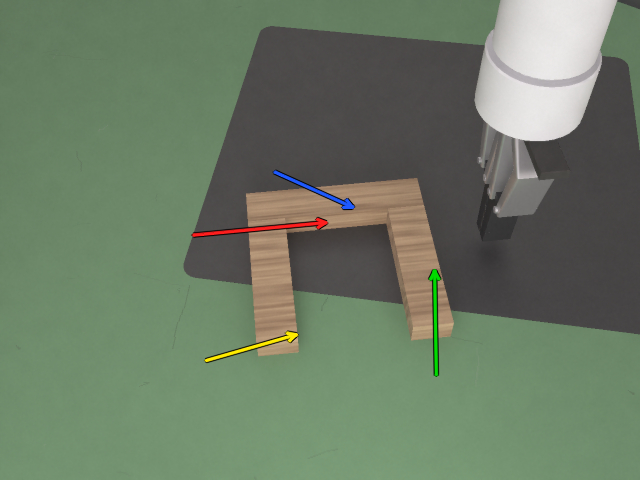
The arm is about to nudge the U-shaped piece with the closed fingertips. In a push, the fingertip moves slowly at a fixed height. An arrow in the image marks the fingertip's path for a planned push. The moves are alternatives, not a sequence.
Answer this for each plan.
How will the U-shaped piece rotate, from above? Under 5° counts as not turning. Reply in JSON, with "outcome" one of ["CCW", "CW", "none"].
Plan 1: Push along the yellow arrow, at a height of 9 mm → {"outcome": "CCW"}
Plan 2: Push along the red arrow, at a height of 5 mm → {"outcome": "CW"}
